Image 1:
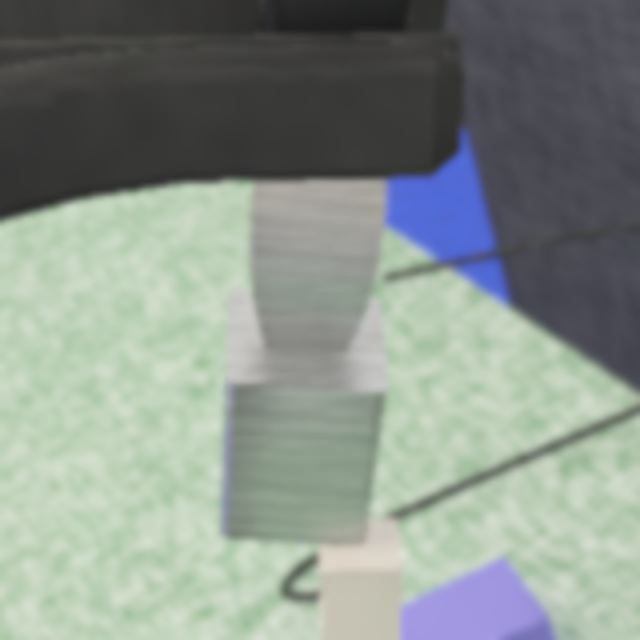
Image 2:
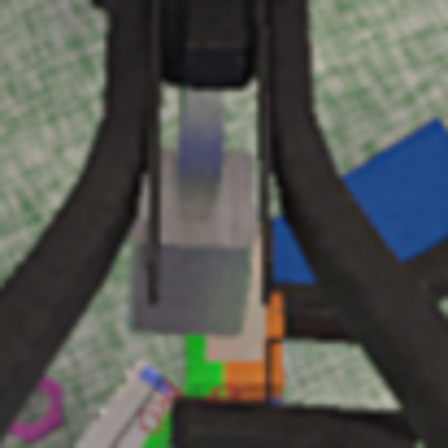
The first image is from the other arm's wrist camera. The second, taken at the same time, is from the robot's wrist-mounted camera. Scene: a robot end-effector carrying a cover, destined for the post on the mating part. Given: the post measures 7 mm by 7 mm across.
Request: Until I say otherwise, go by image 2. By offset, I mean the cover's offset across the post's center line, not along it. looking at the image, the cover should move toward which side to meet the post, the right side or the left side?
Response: the right side

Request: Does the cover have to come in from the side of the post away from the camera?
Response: No

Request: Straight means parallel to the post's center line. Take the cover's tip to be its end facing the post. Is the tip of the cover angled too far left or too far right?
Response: Too far left

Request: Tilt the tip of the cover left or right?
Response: Right

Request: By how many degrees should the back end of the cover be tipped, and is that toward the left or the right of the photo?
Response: 4°, toward the left.

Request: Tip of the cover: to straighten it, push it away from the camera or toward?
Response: Away

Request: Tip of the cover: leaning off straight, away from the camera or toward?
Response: Toward
